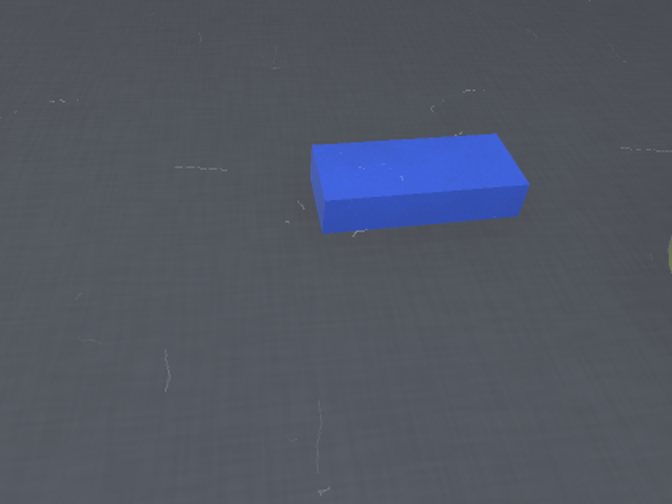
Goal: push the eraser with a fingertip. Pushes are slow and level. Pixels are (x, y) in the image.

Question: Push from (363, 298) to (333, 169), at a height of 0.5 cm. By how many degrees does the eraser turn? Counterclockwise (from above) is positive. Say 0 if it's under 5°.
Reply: -39
